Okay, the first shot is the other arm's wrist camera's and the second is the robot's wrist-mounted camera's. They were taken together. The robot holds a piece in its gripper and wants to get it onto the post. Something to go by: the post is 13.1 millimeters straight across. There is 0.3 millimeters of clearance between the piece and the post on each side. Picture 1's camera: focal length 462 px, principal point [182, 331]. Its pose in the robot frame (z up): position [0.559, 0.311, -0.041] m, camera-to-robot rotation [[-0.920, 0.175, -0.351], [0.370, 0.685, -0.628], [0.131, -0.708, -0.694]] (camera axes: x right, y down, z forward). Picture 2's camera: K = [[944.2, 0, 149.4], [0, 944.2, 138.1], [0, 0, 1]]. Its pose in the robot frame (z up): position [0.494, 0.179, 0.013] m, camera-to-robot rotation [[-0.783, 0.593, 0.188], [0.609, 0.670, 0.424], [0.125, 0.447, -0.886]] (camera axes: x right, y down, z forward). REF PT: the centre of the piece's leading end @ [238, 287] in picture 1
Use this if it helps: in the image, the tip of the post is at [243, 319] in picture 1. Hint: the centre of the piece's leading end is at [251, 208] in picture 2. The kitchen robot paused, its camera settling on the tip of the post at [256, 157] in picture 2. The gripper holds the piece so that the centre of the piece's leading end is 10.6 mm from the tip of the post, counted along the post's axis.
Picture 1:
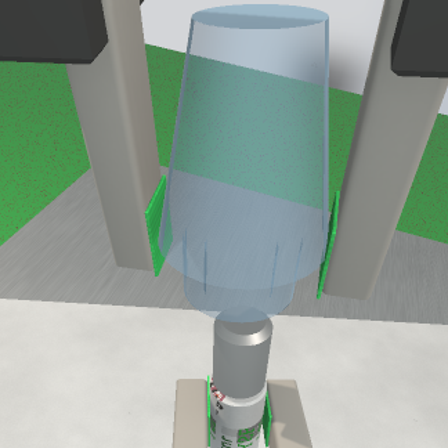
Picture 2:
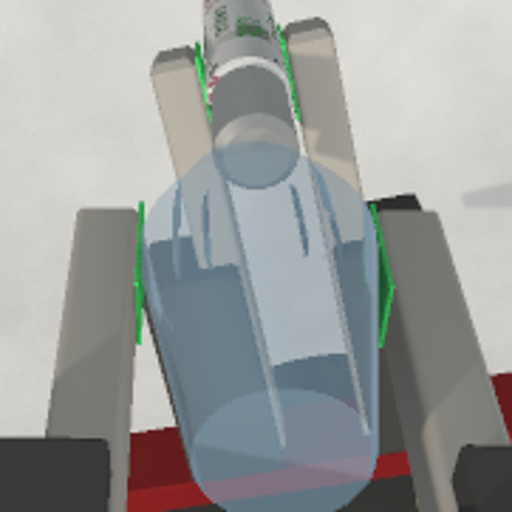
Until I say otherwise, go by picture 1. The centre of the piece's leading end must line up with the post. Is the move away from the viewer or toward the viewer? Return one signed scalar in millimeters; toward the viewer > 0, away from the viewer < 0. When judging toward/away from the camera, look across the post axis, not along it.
-2
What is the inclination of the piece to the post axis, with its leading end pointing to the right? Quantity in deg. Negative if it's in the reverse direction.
0
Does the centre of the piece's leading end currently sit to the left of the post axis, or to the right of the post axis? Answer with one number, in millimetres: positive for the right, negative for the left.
-2
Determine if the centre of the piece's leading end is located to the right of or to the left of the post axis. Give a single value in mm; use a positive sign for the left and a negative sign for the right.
2
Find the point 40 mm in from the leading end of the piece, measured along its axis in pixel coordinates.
[255, 64]
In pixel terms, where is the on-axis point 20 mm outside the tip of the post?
[250, 241]
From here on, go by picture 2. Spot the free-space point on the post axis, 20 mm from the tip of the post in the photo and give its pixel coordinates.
[266, 231]
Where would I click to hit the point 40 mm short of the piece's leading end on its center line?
[277, 415]
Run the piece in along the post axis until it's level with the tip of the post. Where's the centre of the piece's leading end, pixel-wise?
[246, 171]
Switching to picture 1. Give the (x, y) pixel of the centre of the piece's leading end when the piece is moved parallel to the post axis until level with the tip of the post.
[235, 326]
